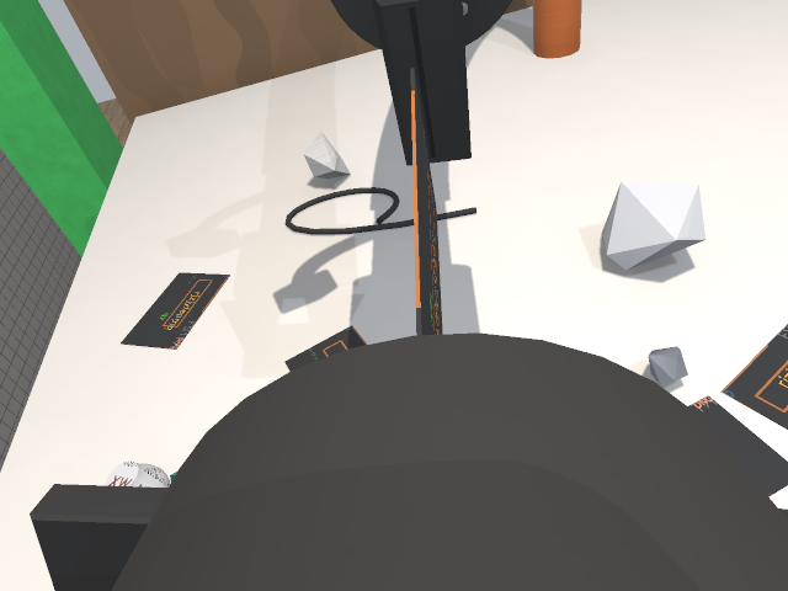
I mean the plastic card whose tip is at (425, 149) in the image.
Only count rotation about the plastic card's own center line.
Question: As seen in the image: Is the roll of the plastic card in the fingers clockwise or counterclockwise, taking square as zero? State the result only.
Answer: counterclockwise

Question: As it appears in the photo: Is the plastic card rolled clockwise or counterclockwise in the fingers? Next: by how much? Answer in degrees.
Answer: 10° counterclockwise

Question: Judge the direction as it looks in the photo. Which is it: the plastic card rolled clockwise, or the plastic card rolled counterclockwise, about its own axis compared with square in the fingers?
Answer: counterclockwise

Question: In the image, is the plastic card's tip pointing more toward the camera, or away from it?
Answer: away

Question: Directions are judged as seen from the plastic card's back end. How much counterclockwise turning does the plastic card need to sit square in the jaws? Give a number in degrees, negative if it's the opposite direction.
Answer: -10
